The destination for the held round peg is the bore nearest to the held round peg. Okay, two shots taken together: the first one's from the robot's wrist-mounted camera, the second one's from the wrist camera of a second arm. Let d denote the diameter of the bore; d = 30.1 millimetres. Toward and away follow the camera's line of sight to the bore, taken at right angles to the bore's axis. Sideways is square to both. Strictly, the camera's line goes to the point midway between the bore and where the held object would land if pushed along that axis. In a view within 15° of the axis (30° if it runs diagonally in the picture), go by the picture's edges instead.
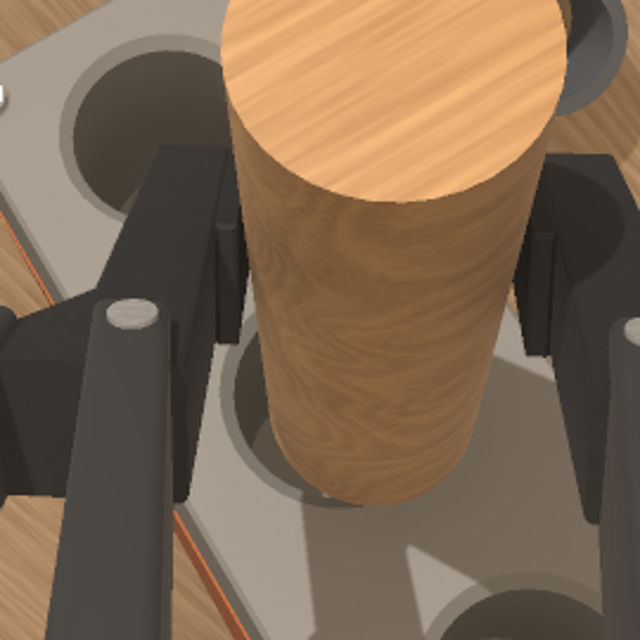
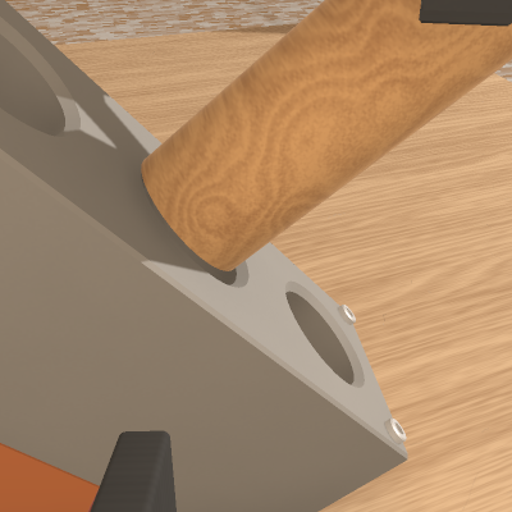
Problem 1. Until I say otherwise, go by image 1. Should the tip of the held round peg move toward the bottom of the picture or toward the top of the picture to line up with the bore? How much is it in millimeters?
up, 3 mm

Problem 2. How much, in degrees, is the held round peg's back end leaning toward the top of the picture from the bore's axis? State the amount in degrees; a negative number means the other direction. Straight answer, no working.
+1

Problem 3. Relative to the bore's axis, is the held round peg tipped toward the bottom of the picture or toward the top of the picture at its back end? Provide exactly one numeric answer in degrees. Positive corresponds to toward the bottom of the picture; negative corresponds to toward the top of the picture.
-1

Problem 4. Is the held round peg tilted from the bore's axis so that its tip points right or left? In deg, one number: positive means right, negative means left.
0

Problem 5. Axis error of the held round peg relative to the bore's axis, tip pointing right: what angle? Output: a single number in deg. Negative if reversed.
0

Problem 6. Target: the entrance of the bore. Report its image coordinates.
(335,390)

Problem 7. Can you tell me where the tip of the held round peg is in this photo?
(371,403)

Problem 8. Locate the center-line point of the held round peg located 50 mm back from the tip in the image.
(378,284)

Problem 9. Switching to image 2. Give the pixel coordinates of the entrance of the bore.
(198,224)

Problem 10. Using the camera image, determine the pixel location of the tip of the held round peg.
(191,214)

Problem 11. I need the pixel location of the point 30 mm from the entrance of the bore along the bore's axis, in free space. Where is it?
(304,135)

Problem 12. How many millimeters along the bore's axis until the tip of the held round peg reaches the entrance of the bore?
2 mm

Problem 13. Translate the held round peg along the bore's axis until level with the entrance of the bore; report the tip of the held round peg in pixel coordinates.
(184,220)

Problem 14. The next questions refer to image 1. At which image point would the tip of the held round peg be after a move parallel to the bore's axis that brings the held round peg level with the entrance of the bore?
(370,407)
